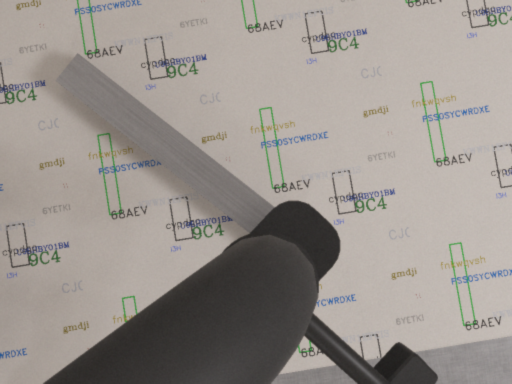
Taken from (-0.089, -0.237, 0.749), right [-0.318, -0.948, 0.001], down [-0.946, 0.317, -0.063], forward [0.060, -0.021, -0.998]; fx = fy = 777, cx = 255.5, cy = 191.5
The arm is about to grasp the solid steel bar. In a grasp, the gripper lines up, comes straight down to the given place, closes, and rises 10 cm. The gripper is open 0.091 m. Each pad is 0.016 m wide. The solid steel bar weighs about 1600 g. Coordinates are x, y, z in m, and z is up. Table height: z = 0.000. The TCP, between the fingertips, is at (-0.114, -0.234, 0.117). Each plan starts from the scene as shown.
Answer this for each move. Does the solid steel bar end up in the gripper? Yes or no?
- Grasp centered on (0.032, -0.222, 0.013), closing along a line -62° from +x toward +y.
No
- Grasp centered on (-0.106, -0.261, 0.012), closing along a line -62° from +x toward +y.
No
